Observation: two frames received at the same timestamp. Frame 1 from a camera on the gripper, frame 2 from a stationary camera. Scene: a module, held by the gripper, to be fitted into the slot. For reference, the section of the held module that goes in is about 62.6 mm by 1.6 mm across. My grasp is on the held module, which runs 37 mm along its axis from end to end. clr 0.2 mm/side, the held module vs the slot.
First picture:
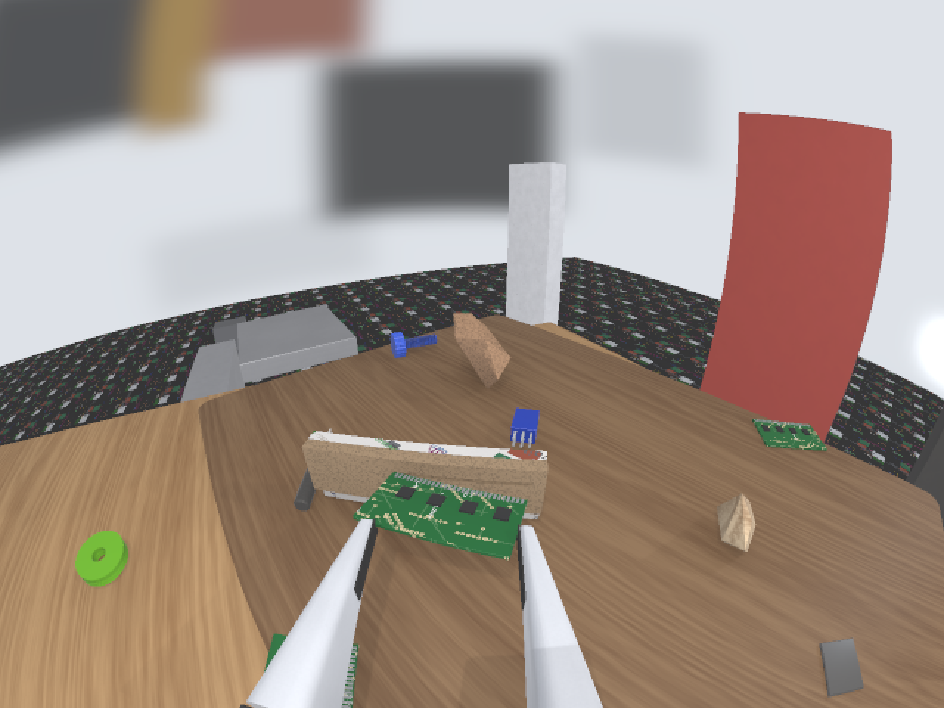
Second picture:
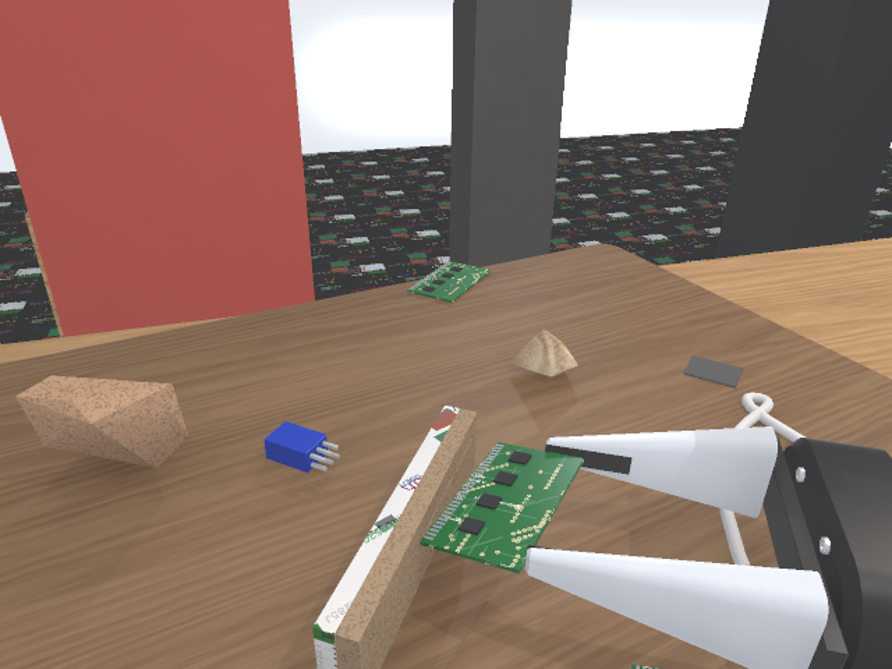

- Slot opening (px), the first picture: [463, 480]
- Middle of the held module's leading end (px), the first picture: [457, 487]
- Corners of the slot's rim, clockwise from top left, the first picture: [397, 472], [531, 483], [530, 486], [398, 475]
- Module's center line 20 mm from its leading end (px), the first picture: [441, 513]
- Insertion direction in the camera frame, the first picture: [0.11, -0.41, 0.91]
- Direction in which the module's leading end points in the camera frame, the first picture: [0.28, -0.24, 0.93]
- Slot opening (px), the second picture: [449, 484]
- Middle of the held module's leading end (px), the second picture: [462, 488]
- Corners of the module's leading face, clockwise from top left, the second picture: [496, 443], [496, 446], [421, 542], [420, 539]
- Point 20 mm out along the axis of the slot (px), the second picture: [499, 496]
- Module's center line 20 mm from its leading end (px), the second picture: [510, 500]
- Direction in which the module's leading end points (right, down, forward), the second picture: [-0.86, -0.10, 0.50]
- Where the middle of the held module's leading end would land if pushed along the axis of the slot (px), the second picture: [447, 485]
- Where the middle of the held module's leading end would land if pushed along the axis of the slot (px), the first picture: [459, 478]
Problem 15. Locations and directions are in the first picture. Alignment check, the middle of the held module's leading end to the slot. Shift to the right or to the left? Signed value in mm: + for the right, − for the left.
1.8
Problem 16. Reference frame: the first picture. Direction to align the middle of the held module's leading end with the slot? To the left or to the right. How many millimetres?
1.8 mm right
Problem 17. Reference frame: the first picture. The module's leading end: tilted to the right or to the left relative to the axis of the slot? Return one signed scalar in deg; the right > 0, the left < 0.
11
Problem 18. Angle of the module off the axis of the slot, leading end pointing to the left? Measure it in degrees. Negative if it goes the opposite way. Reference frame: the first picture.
-11
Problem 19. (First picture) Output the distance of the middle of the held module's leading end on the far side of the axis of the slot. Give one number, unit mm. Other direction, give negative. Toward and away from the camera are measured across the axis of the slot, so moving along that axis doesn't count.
-0.6
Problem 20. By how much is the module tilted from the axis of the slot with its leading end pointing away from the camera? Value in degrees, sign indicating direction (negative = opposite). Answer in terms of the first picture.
8
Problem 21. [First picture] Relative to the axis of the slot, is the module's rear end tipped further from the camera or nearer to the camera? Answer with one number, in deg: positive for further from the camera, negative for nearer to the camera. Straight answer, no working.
-8
